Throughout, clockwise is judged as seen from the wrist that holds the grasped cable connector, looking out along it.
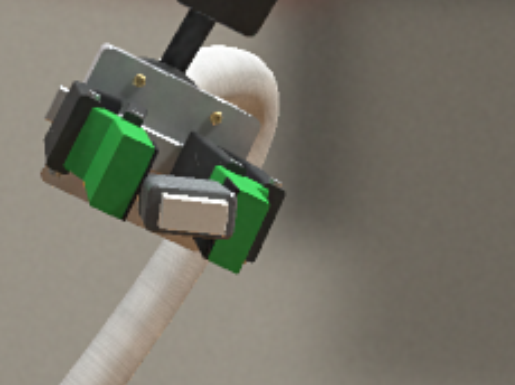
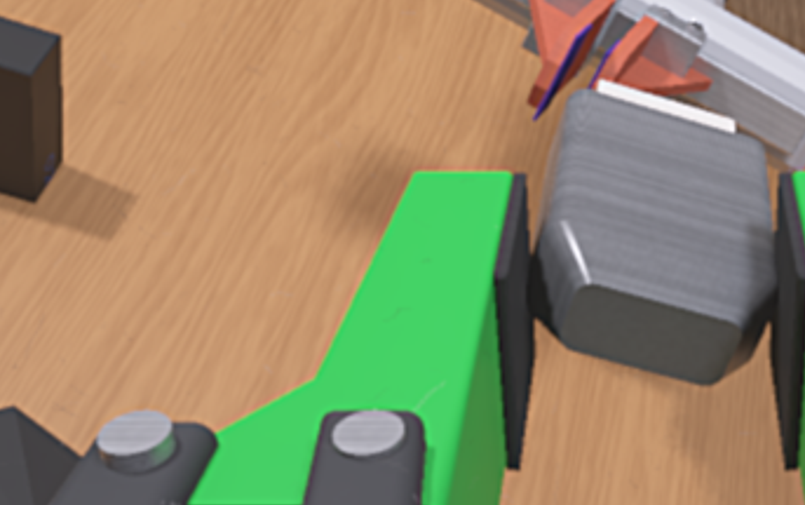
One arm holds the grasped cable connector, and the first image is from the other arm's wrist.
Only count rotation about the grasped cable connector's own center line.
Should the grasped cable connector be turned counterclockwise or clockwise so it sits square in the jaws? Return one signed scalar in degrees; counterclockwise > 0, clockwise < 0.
18
